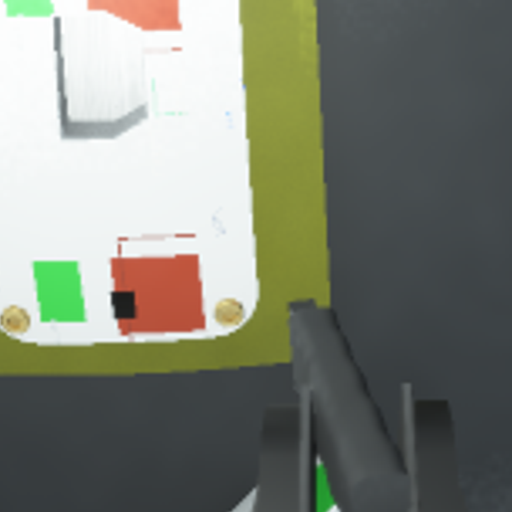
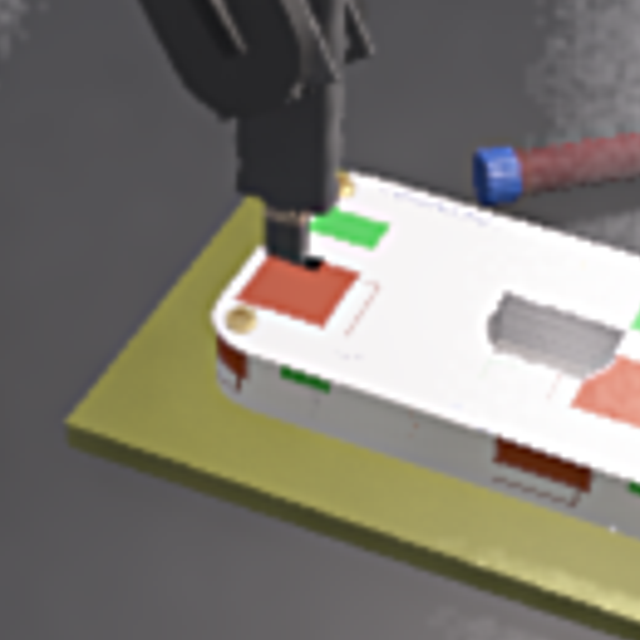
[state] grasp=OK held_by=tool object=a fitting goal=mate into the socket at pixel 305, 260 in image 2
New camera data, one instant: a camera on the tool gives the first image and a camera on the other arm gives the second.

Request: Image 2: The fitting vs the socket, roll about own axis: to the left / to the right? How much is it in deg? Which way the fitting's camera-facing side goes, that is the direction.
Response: Hard to tell from this view: somewhere between 10 deg left and 18 deg right. A closer look or another angle would help.

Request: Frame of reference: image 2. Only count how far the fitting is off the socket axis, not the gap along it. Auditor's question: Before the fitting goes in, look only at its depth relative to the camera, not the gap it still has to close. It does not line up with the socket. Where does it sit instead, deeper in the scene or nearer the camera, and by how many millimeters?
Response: Nearer the camera, 29.9 mm

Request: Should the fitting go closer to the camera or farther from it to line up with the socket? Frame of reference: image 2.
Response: Farther

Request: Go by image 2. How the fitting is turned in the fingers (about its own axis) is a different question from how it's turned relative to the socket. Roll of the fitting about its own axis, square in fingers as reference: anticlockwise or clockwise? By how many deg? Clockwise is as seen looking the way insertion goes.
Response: Hard to tell from this view: probably between 12 deg clockwise and 16 deg anticlockwise. A closer look or another angle would help.

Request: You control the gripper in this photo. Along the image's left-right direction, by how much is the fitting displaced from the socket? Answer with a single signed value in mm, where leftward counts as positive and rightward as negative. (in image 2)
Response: +2.8 mm

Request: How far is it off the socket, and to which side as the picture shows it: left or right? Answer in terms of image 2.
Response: 2.8 mm to the left

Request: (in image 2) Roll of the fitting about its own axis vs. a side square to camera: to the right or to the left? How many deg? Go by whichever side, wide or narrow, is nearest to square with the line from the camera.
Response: Can't tell exactly from this view: probably between 53 deg left and 0 deg. I'd look again from closer, or from another side.

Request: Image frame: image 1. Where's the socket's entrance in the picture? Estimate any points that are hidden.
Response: (123, 305)

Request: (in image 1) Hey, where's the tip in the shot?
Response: (301, 315)

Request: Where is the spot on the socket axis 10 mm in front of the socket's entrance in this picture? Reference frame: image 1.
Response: (122, 332)

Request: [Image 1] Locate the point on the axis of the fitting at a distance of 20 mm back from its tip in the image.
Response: (327, 383)

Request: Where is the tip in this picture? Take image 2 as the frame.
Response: (287, 253)

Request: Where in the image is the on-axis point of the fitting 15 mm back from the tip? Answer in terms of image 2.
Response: (288, 169)

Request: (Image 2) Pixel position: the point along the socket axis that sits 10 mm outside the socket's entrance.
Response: (306, 212)

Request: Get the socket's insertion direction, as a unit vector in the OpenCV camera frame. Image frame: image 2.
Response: [-0.08, 0.72, 0.69]

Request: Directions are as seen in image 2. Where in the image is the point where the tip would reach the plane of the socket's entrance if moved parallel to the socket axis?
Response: (285, 384)

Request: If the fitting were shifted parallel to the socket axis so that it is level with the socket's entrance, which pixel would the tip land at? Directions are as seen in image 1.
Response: (278, 247)

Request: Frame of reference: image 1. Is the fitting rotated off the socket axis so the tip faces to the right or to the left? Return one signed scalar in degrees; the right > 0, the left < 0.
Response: 0
